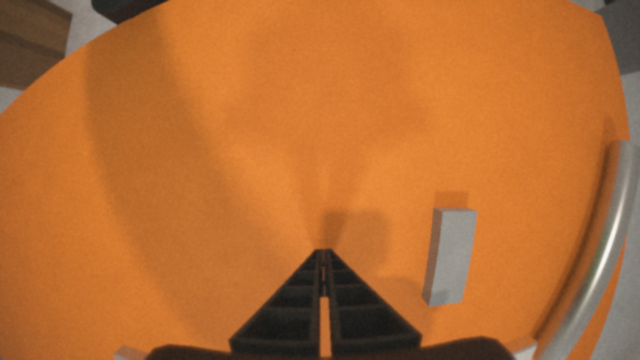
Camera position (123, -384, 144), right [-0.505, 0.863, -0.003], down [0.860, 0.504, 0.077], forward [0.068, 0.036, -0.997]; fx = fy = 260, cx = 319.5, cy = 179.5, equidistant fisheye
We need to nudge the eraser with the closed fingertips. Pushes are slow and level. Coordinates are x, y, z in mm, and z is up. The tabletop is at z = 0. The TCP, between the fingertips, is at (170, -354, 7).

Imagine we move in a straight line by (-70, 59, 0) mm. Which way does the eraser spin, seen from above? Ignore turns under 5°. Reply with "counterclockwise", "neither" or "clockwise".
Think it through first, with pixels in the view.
The push goes from (323, 261) to (467, 205).
In the view, it goes mostly right.
The center of mass is at (449, 257).
The push's line passes above the center of mass.
Pushing right, above the center of mass, turns it clockwise.
Answer: clockwise

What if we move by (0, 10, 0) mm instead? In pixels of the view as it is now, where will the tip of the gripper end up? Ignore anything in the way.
(337, 268)

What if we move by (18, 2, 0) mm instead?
(311, 287)
